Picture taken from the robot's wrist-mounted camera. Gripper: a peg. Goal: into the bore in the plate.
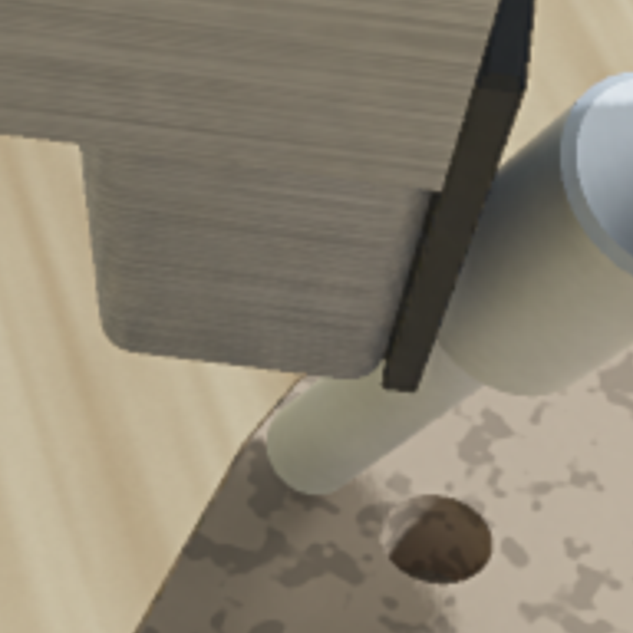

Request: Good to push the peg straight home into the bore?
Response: Not yet. Tilt the peg's tail end 21 degrees to the left and 18 degrees further from the camera, pivoting on its tip. Move the peg 7.8 mm to the right and 2.3 mm nearer to the camera. Then slide it straight in.

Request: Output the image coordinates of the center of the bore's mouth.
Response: [436, 538]

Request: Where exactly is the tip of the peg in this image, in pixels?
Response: [309, 449]

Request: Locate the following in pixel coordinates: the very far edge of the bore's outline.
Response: [443, 495]

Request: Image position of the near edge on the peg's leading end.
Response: [295, 492]

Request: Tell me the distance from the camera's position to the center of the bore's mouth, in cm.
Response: 14.4 cm

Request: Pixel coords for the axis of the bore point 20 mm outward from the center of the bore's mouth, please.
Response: [490, 291]

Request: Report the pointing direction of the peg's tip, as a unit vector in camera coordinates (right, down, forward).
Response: [-0.40, 0.33, 0.85]

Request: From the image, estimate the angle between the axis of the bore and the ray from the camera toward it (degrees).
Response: 39 degrees

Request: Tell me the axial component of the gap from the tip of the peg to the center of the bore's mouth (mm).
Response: 2.8 mm

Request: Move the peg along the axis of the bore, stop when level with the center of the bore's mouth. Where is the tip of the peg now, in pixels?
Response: [304, 481]
